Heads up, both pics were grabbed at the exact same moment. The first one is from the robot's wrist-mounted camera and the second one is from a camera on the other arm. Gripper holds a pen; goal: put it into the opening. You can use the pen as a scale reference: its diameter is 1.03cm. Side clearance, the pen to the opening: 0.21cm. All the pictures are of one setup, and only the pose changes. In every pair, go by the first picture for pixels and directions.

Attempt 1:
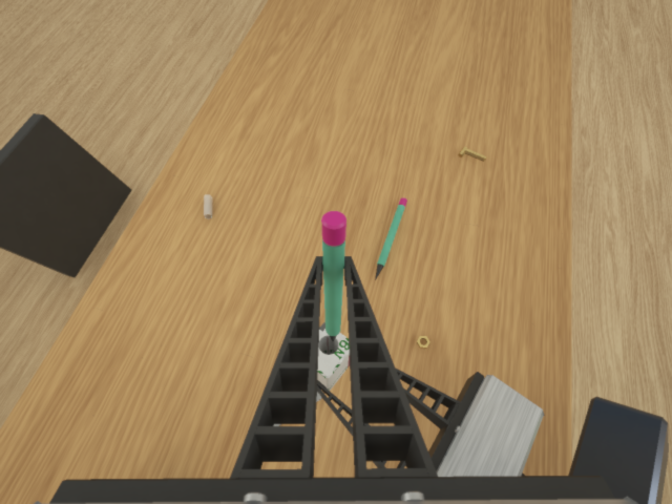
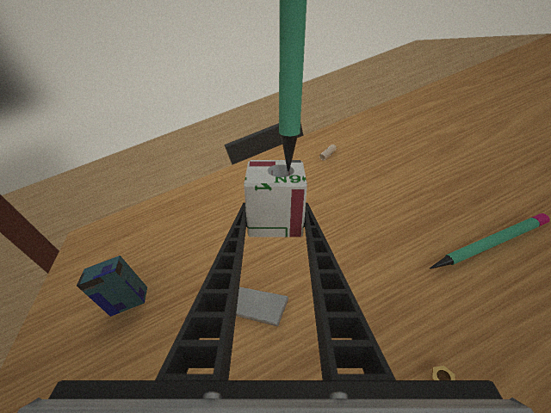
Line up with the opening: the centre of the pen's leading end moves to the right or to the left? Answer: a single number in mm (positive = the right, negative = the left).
-3
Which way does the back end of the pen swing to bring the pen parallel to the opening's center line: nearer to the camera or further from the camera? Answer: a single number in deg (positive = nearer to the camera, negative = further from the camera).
0
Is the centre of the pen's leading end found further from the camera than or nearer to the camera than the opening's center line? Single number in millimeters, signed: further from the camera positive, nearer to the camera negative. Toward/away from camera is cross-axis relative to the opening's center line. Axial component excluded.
3
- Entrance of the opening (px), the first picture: (328, 344)
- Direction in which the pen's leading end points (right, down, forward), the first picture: [-0.01, 0.61, 0.79]

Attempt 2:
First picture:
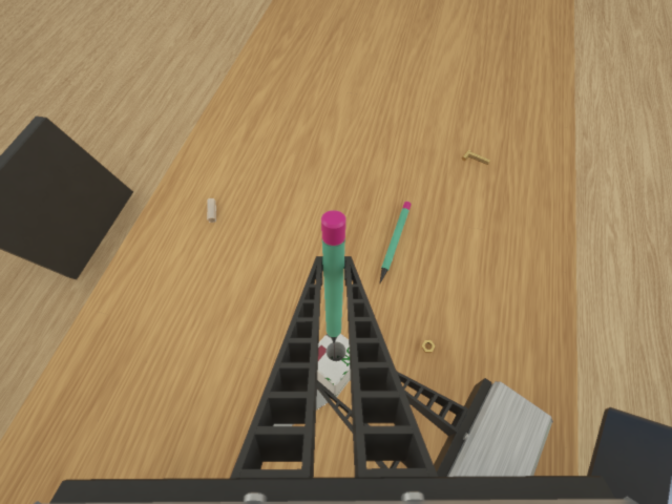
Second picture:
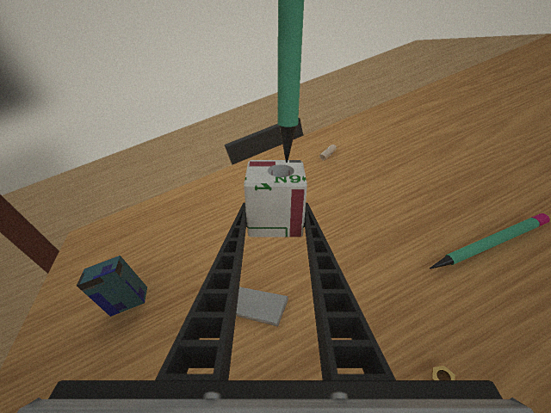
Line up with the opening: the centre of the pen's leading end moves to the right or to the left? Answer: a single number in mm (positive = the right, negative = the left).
2
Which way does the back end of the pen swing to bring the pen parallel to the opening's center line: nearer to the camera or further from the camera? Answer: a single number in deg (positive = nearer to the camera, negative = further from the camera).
0
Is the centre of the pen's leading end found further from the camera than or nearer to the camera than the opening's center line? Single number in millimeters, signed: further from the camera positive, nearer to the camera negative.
6
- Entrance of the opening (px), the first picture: (336, 351)
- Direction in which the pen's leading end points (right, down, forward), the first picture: [0.00, 0.62, 0.79]

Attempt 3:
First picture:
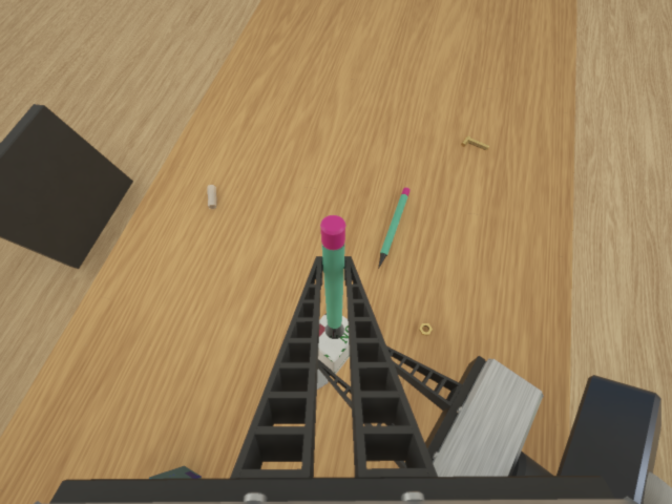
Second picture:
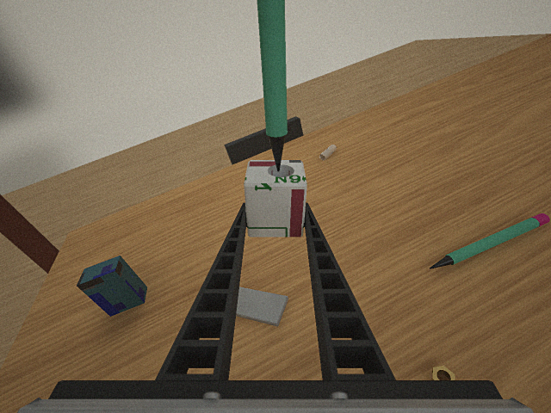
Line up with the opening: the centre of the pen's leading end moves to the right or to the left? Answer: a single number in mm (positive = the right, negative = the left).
0
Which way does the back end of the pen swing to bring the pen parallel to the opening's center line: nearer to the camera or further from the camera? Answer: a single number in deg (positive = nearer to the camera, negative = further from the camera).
-3
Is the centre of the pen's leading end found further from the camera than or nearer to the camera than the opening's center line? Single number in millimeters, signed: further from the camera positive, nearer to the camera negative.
-2
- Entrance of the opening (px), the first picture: (334, 329)
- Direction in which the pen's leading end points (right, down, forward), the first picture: [0.00, 0.55, 0.84]
